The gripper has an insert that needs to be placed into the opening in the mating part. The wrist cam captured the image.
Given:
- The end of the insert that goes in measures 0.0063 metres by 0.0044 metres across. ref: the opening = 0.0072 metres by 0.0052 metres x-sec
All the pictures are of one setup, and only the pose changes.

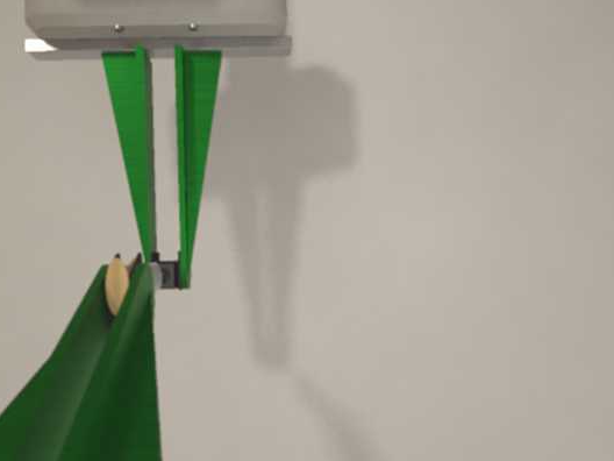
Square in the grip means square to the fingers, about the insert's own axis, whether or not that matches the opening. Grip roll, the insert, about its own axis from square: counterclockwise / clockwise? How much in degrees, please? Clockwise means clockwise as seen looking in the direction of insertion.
0°
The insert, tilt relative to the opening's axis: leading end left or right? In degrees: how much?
0°
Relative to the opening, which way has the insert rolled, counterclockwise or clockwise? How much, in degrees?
0°
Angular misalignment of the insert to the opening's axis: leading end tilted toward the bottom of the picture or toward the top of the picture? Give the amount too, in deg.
0°
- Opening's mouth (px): [164, 275]
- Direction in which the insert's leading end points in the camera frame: [-0.04, 0.00, 1.00]

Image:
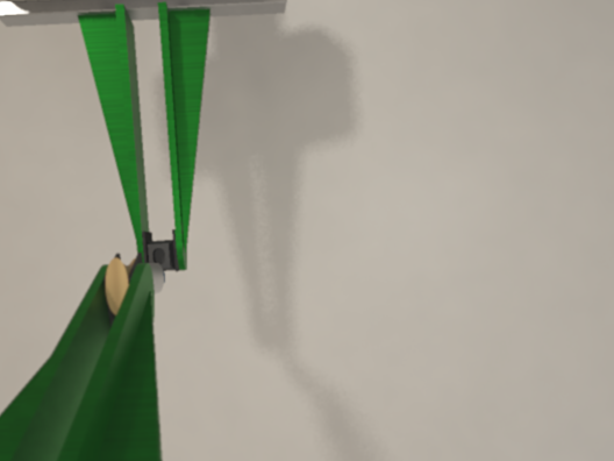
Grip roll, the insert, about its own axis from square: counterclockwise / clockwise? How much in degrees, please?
Counterclockwise, 1°
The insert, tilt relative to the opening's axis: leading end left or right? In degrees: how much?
Right, 2°
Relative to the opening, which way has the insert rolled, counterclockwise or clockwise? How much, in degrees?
Clockwise, 1°
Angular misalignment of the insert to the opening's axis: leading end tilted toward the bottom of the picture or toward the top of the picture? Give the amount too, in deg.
Down, 2°
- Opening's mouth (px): [159, 256]
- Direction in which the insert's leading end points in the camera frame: [-0.03, 0.01, 1.00]

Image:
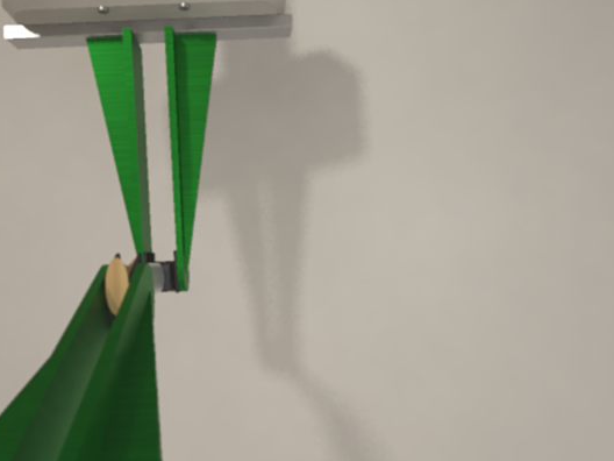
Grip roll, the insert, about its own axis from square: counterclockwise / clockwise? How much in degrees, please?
0°
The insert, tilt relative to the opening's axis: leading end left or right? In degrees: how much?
0°
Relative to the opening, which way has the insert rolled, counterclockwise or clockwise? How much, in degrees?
Clockwise, 1°
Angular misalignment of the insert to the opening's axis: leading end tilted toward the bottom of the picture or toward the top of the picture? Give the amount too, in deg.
0°
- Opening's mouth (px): [159, 277]
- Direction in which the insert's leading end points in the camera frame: [-0.03, 0.01, 1.00]

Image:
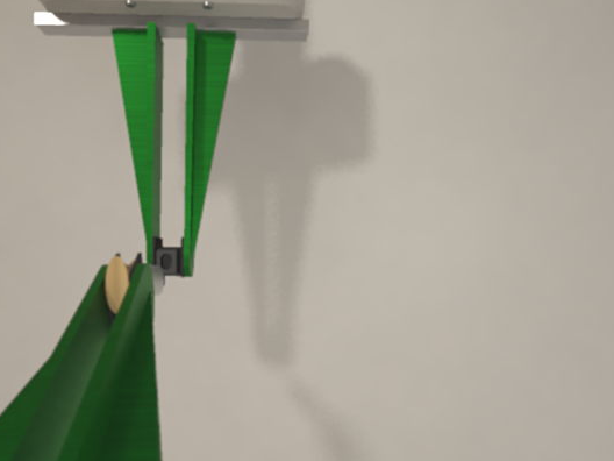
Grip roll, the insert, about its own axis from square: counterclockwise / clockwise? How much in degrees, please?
0°
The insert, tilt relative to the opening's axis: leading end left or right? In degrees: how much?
0°
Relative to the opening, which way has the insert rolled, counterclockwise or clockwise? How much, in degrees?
Counterclockwise, 3°
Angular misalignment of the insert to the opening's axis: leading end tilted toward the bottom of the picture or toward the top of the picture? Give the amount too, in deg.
Down, 1°
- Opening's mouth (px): [166, 261]
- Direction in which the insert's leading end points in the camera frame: [-0.03, 0.03, 1.00]

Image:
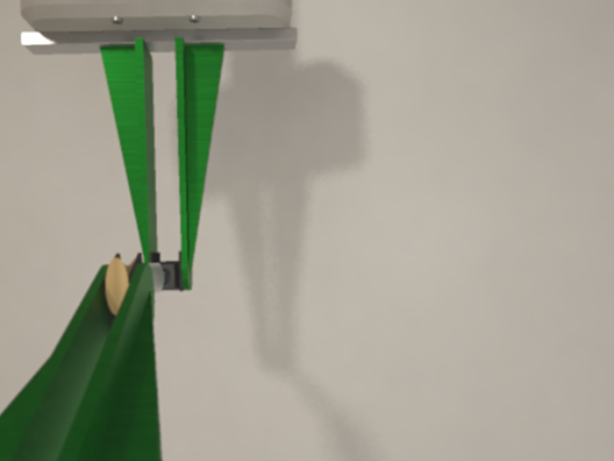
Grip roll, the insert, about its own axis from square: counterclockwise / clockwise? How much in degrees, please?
0°
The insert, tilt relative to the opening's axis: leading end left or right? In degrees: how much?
0°
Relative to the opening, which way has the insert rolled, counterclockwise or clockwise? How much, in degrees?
0°
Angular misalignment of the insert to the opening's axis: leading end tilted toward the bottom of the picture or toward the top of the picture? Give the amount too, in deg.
0°
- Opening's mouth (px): [164, 276]
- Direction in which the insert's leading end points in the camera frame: [-0.03, 0.01, 1.00]

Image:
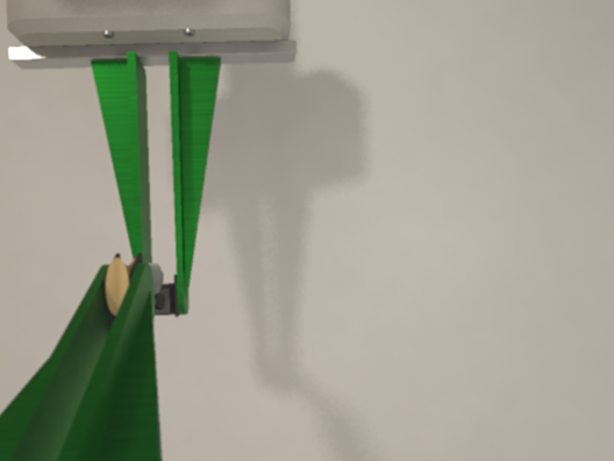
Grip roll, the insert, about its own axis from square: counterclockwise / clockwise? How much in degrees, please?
Clockwise, 2°
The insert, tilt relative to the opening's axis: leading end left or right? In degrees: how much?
Left, 1°
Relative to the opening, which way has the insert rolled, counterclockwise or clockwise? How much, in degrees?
Clockwise, 2°
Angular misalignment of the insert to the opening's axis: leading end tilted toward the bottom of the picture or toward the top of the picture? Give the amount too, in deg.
0°
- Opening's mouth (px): [159, 301]
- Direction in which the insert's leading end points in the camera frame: [-0.04, 0.01, 1.00]

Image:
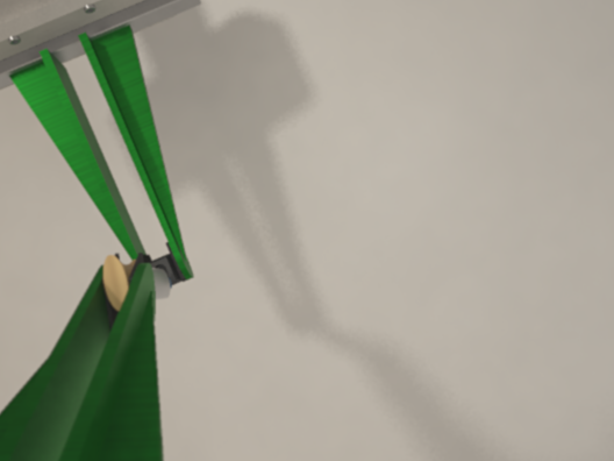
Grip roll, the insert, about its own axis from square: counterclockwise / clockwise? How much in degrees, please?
Counterclockwise, 11°
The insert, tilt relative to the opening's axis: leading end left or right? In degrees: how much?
Right, 2°
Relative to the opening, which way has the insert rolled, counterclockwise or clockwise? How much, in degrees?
Clockwise, 11°
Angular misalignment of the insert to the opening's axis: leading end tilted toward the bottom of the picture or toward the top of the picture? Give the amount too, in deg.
Down, 3°
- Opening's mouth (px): [161, 272]
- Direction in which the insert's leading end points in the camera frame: [0.01, 0.06, 1.00]

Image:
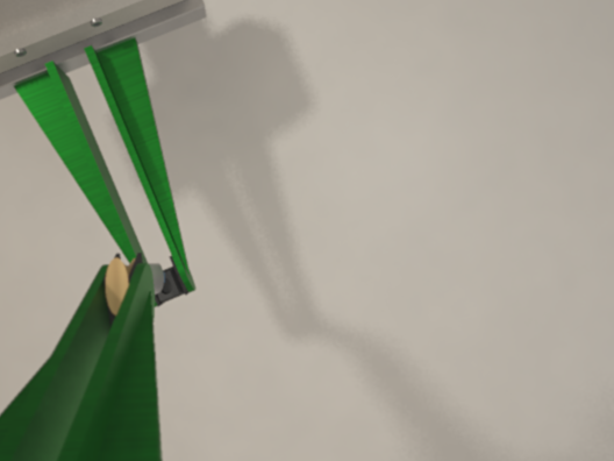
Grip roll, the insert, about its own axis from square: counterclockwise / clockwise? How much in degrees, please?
0°
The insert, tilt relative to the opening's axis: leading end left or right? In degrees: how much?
Right, 1°
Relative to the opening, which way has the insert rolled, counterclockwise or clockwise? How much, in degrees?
Clockwise, 21°
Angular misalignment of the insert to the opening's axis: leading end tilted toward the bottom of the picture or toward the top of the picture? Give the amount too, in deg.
Down, 1°
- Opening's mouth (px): [165, 286]
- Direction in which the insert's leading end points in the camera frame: [-0.03, 0.01, 1.00]
